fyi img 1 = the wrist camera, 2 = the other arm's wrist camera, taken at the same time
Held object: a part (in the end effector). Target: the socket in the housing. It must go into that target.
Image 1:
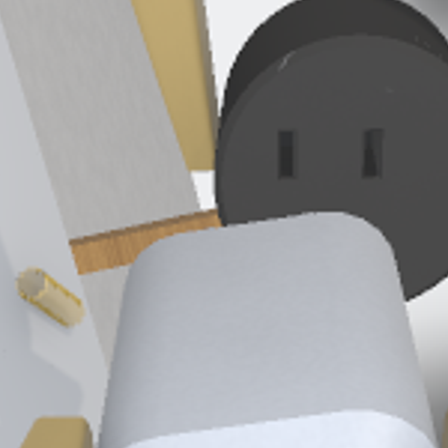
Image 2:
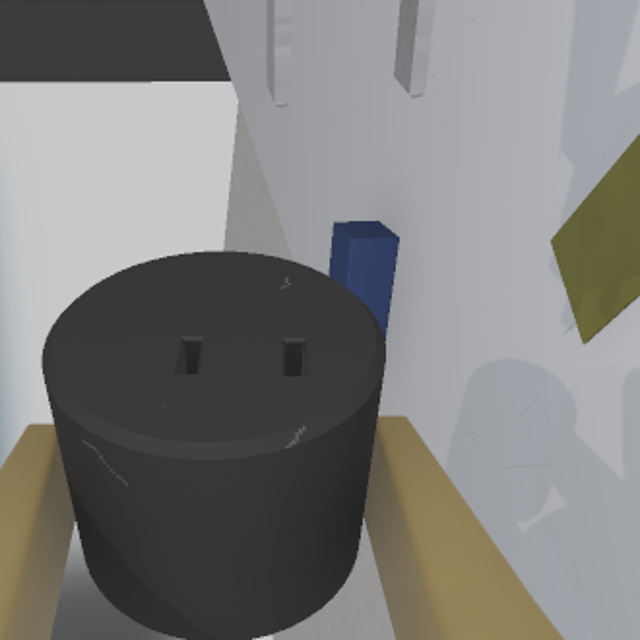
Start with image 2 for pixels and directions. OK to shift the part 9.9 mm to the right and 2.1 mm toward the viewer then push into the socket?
Not yet. That move goes the wrong way. Tilt the part's back end 4° toward the viewer, pivoting on its tip. Twist it 8° clockwise, as seen from its back end. Shift the part 9.9 mm to the left and 2.1 mm toward the viewer. Then slide it straight in.
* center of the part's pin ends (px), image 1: (261, 241)
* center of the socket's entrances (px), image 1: (330, 155)
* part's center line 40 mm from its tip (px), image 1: (267, 403)
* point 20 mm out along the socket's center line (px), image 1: (335, 200)
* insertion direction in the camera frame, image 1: [0.01, -0.52, 0.85]
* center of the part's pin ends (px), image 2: (343, 93)
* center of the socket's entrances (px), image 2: (242, 355)
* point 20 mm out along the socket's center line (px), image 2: (240, 200)
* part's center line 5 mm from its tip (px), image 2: (346, 36)
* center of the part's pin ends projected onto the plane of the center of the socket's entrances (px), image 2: (324, 347)
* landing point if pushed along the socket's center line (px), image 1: (263, 169)
